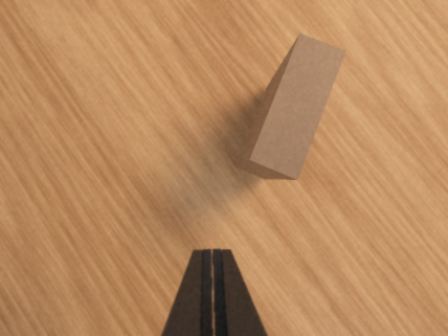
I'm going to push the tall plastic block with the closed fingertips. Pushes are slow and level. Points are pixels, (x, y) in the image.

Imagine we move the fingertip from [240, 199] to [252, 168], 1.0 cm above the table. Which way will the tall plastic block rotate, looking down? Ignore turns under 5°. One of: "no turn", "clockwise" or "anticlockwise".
no turn
